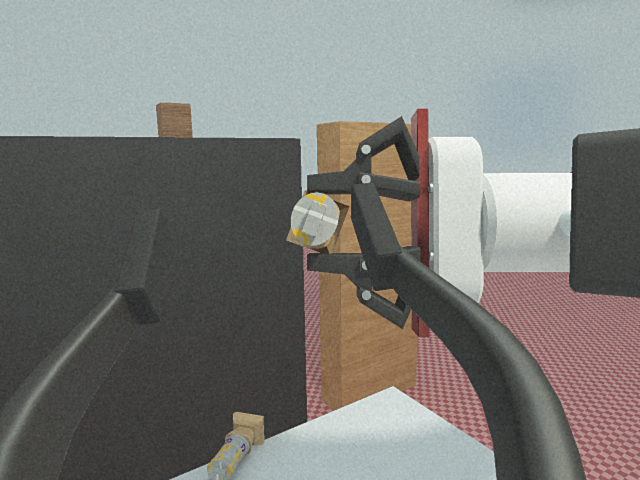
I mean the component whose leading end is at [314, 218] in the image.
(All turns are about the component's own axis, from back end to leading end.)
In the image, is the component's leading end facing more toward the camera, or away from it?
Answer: toward
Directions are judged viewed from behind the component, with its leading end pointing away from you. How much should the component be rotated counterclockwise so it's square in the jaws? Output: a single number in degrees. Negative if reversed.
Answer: -20
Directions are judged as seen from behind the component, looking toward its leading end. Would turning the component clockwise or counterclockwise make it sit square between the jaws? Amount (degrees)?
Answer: clockwise, 20°
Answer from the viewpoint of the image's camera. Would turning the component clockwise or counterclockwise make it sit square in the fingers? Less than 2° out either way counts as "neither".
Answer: counterclockwise
